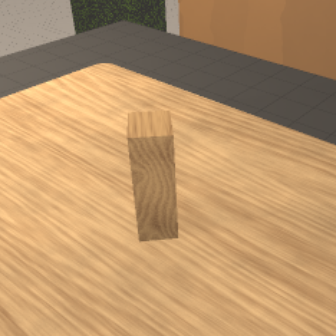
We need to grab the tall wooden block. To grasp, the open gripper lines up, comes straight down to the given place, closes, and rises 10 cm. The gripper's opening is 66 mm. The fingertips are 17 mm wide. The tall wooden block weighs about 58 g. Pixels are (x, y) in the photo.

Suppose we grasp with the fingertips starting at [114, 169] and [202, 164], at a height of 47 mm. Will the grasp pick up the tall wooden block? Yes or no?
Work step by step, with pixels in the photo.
Way in: clear.
The fingers overlap it by 43 mm from their tips.
Width at the pads: 29 mm
Once gripped, the pads press on it head-on.
Weight: about 58 g
Center of mass: [154, 177], 14 mm horizontally from the middle of where it's gripped
The pads can hold that.
Answer: Yes
